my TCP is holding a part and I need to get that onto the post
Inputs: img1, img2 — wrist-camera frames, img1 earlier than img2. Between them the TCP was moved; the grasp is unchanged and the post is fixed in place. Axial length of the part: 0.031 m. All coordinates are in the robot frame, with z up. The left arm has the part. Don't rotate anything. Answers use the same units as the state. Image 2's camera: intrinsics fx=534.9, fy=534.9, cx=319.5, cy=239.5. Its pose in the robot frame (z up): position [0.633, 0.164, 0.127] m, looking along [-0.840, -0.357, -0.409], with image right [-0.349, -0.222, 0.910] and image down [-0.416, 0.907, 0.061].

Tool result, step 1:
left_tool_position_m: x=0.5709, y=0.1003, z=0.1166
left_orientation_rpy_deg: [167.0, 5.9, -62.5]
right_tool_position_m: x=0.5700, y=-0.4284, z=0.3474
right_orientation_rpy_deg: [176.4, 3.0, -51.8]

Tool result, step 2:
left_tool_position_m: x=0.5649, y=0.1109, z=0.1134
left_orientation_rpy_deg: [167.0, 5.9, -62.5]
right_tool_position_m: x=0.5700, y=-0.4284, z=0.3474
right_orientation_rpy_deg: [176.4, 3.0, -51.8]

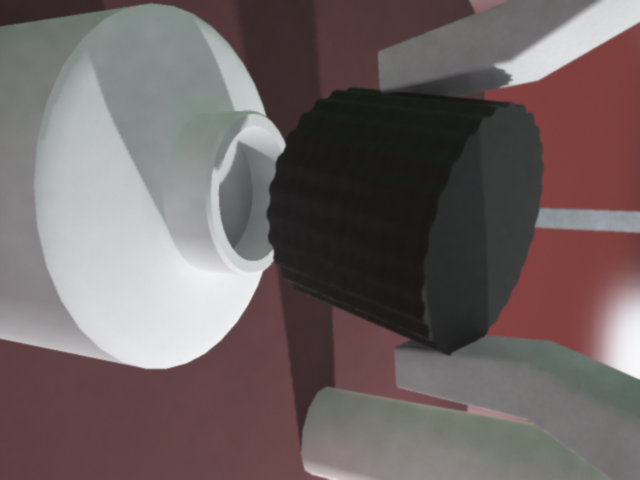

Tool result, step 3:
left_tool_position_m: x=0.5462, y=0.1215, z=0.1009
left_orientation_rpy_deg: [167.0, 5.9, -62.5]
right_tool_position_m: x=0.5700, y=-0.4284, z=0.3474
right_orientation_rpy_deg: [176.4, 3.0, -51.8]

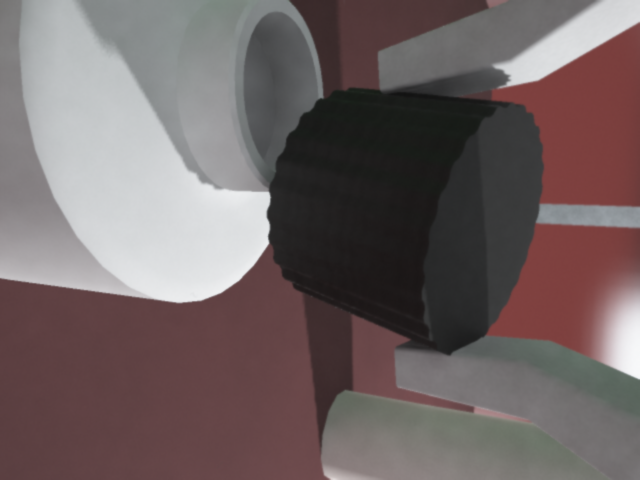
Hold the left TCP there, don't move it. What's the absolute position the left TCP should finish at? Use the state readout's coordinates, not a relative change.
x=0.5462, y=0.1215, z=0.1009
